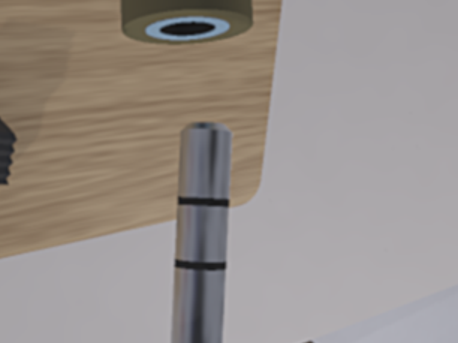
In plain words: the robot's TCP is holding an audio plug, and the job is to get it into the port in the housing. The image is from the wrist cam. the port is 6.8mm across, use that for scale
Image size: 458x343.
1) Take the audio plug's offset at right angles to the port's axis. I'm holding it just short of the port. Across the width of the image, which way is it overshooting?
To the right.

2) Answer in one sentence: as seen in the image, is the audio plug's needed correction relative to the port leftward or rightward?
Its needed correction is leftward.

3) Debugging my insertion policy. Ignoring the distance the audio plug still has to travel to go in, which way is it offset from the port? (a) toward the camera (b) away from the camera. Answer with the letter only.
b

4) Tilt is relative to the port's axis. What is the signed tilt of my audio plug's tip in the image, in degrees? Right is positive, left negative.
5.6°

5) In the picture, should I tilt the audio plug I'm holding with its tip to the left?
Yes

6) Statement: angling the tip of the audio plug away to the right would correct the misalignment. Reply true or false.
false
